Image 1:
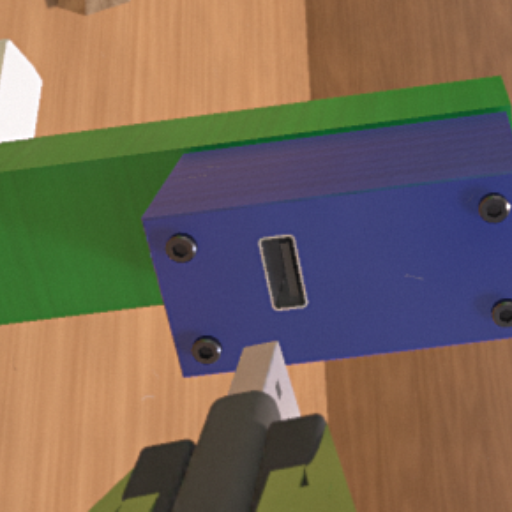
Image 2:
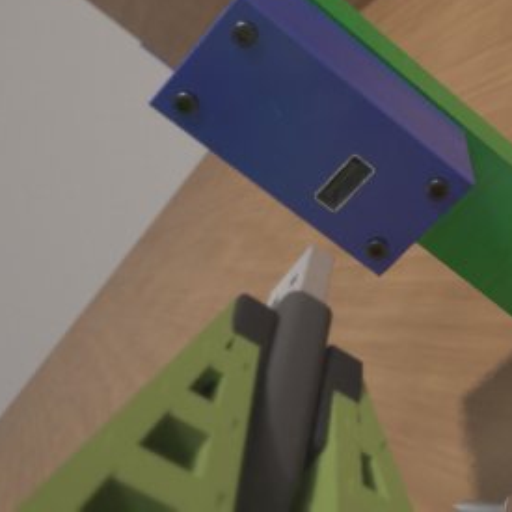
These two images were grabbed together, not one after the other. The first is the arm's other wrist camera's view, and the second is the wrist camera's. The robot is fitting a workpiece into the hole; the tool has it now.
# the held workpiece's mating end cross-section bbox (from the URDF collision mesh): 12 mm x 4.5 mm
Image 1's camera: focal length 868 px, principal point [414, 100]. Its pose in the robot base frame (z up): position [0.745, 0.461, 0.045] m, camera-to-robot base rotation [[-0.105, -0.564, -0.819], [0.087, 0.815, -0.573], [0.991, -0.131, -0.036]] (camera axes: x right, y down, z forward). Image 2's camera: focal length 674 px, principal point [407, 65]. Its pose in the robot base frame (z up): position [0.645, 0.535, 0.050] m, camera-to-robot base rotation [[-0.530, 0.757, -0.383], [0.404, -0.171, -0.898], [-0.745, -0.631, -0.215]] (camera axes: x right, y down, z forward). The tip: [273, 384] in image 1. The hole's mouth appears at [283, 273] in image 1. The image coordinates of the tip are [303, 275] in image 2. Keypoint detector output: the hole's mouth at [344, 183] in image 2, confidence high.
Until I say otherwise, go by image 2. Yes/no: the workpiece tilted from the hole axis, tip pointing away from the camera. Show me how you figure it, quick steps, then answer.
If it were straight, the workpiece would be seen about 36° from end-on
It's seen about 39° from end-on
Its tail end leans 39 - 36 = 3° away from the camera, so its tip points toward the camera
=> No
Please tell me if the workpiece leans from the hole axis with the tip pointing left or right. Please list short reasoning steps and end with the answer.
Tip at [303, 275]
30 mm back along its center line: [258, 438]
If it were straight, that would be at [267, 431]
The difference has a component of 7.8 px left
At about 8.55 px/mm, that's 7.8 / 8.55 = 0.9 mm
Its tail end leans asin(0.9 / 30) = 2° that way, so its tip points right
=> Right
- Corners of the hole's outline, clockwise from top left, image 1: [260, 240], [292, 235], [306, 305], [275, 309]
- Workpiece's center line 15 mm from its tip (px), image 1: [252, 465]
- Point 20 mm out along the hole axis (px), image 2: [334, 238]
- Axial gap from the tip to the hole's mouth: 32.0 mm
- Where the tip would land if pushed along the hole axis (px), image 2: [324, 179]
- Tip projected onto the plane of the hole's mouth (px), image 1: [302, 259]
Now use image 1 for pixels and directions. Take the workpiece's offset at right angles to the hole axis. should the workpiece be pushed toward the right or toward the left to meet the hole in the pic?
toward the left
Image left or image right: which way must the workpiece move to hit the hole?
Image left
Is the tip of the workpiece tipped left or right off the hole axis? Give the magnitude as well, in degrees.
1° right
